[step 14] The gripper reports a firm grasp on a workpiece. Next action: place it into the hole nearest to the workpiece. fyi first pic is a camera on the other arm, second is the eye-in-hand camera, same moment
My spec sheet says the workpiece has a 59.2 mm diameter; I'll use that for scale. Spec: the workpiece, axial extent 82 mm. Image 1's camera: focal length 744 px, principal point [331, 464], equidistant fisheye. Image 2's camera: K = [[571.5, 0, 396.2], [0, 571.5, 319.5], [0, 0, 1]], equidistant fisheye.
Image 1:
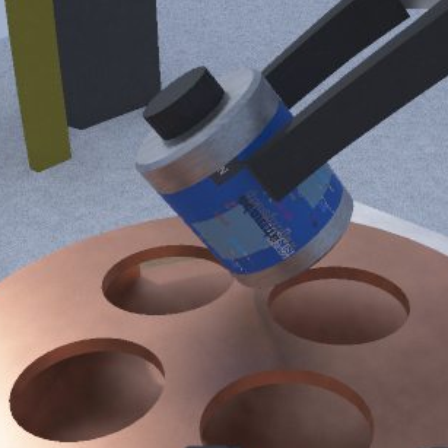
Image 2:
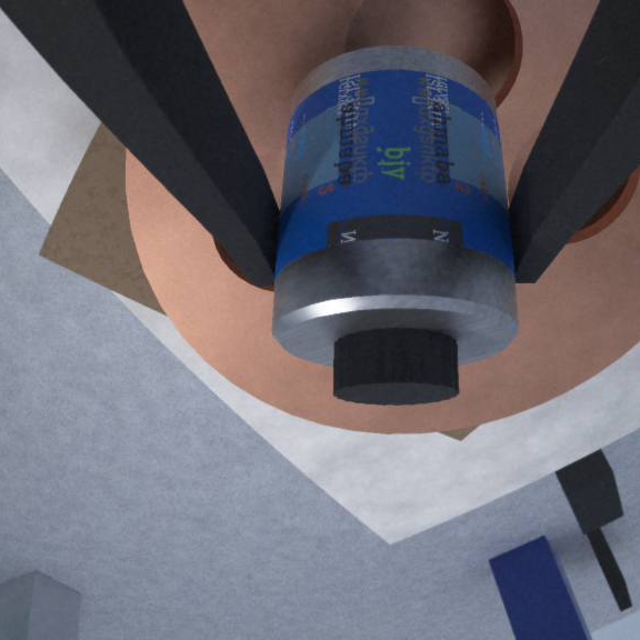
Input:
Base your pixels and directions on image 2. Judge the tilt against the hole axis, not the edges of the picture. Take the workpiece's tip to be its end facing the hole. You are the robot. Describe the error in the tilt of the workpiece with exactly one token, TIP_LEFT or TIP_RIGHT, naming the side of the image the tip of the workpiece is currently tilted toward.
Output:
TIP_RIGHT
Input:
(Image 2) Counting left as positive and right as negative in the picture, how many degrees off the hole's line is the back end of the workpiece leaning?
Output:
10°
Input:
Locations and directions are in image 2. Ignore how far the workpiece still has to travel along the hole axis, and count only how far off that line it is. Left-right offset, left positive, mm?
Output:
19.6 mm
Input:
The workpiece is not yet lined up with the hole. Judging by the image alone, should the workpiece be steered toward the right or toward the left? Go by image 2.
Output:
Toward the right
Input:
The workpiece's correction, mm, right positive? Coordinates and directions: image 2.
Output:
19.6 mm
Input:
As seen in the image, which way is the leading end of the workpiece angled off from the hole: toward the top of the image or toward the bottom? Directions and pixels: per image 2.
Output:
top
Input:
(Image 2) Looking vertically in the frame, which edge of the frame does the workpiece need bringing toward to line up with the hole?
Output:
The top edge
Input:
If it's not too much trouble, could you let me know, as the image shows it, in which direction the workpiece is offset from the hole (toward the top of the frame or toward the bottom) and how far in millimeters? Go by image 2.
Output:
Toward the bottom of the frame, 11.7 mm
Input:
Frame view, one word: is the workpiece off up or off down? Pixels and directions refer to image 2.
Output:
down
